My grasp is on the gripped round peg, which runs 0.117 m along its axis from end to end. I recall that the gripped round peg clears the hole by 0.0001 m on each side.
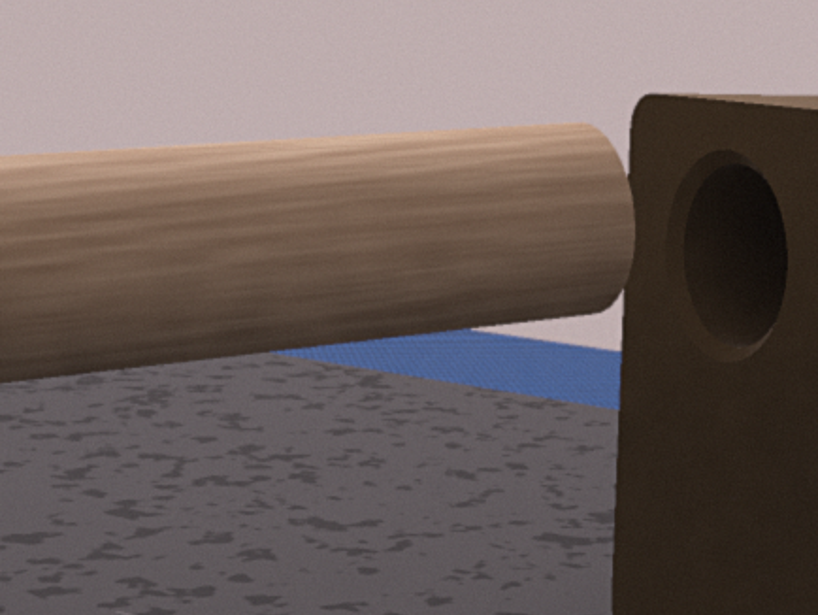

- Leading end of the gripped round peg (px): x=583, y=218
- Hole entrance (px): x=723, y=256
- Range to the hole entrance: 29.1 cm
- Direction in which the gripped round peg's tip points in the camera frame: [0.85, -0.10, 0.52]
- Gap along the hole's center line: 24.3 mm
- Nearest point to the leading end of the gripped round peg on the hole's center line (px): x=581, y=261
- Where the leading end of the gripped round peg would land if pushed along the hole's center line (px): x=726, y=215

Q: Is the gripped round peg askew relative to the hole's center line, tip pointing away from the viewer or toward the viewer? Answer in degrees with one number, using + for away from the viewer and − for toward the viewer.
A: -1

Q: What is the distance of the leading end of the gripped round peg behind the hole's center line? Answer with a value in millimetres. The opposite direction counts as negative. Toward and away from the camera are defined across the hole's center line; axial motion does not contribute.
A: -0.9

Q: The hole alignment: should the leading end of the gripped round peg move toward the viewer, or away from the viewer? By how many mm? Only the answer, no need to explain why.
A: Away, 0.9 mm

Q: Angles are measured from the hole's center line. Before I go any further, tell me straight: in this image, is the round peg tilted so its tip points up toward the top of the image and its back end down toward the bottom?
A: Yes

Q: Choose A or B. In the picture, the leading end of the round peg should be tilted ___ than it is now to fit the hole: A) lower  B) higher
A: A
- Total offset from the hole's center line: 6.1 mm
